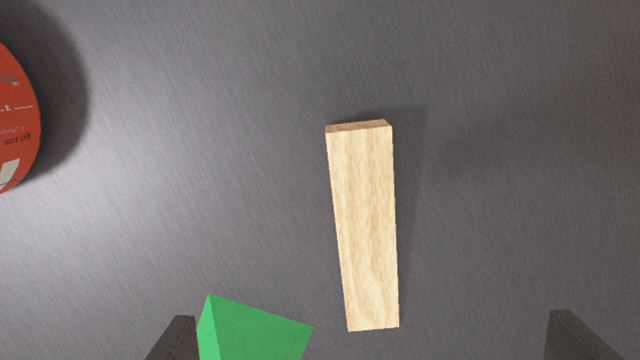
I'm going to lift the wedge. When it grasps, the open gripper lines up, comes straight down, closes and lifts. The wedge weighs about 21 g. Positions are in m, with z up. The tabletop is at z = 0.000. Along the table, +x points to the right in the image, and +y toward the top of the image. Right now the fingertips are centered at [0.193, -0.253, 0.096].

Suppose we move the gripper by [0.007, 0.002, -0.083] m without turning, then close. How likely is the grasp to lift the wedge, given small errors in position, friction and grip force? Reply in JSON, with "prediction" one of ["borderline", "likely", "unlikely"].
{"prediction": "borderline"}

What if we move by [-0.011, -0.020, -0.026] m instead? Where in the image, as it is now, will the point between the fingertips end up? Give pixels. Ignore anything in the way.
[327, 346]

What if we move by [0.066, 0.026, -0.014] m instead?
[612, 232]

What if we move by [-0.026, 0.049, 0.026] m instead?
[238, 193]
